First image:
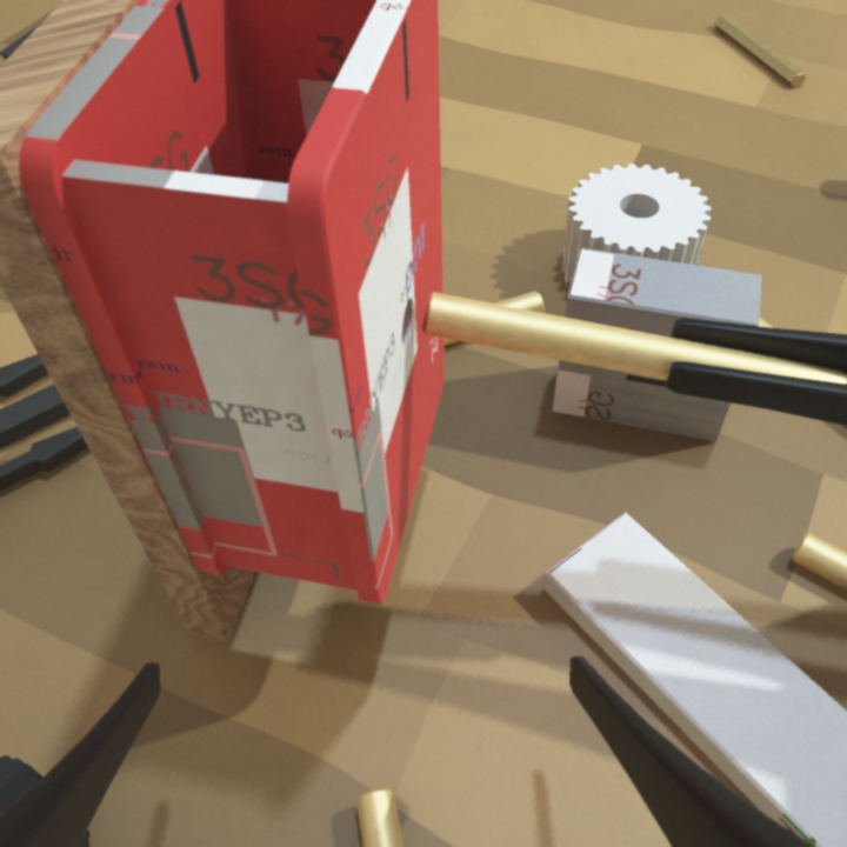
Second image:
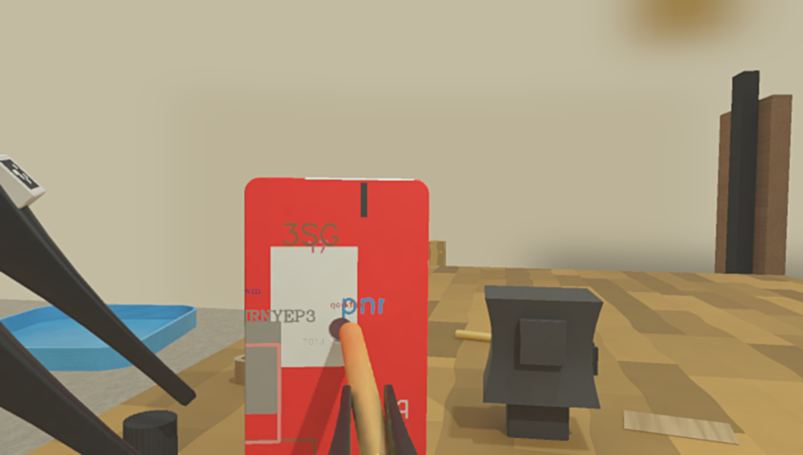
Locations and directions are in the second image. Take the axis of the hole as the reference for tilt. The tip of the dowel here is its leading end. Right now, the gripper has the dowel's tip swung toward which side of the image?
Left
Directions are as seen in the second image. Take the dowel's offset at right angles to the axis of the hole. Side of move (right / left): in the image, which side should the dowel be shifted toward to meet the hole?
Left
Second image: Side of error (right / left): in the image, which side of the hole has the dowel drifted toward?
Right
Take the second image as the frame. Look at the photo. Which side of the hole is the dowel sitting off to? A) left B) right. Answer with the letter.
B
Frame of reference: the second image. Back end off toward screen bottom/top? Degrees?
Toward screen bottom, 10°
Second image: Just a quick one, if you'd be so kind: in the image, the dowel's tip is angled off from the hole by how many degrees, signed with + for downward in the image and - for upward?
-10°
